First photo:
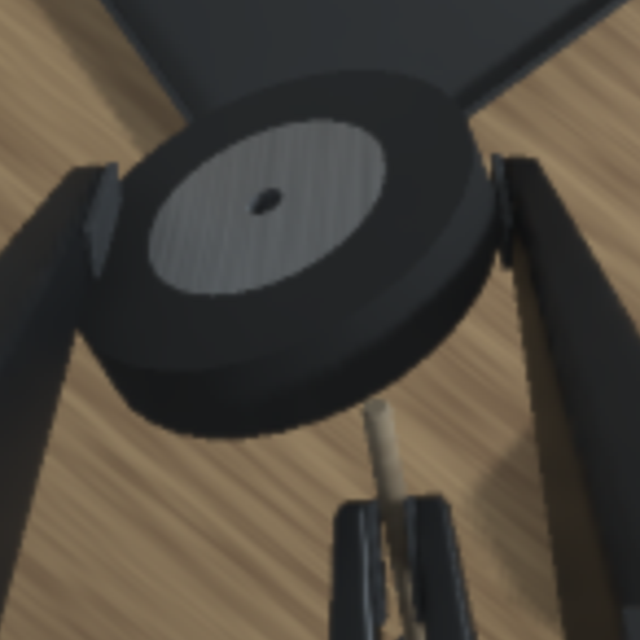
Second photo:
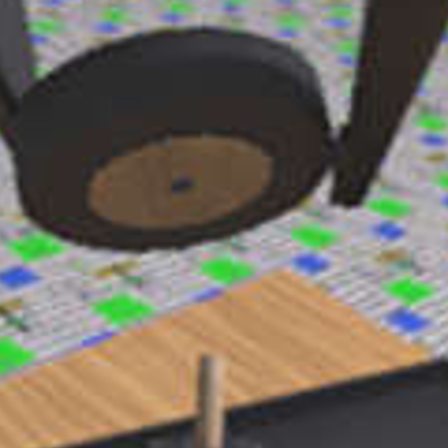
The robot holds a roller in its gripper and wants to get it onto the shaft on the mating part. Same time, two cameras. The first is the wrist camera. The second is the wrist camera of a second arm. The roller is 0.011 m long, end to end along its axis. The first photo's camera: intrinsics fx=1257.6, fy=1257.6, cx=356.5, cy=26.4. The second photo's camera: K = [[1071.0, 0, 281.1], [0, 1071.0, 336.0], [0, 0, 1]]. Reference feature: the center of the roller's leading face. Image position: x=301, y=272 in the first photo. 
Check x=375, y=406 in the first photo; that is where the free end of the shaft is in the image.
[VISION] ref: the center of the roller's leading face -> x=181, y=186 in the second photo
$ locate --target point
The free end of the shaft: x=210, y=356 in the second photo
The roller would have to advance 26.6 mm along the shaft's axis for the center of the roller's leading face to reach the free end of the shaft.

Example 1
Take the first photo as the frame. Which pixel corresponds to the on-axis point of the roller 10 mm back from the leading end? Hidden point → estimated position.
x=269, y=209
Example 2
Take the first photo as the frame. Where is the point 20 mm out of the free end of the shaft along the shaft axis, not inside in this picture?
x=353, y=285
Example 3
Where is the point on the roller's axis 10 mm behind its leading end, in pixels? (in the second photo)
x=170, y=130
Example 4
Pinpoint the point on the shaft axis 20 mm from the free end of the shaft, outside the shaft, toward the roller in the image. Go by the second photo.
x=214, y=239
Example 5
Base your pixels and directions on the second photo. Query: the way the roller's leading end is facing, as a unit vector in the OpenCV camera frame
[0.20, 0.93, -0.31]
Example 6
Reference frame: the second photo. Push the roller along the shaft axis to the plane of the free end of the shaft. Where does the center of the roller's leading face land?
x=173, y=344
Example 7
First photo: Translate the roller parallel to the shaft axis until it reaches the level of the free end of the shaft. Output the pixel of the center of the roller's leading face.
x=335, y=438
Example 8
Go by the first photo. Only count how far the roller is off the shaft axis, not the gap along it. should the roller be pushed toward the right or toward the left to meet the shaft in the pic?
toward the right
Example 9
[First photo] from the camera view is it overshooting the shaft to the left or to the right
to the left
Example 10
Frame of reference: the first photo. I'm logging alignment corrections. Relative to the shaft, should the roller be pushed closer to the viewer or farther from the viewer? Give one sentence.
It should be pushed farther from the viewer.
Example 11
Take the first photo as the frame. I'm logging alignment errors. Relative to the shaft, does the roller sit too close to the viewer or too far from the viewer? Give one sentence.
It sits too close to the viewer.
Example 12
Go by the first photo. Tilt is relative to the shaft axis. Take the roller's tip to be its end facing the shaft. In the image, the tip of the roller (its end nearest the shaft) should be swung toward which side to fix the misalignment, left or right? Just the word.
left
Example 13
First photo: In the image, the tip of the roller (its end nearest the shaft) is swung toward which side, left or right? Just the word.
right
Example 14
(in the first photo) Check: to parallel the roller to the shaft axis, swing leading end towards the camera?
yes
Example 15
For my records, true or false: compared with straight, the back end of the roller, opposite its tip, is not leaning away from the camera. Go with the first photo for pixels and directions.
True
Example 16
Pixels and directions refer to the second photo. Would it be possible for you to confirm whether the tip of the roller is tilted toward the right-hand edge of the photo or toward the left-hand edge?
It is tilted toward the right-hand edge.
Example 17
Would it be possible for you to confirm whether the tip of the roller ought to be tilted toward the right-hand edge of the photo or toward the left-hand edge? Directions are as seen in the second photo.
It ought to be tilted toward the left-hand edge.
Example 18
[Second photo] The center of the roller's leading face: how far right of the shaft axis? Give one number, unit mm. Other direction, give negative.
-5.5
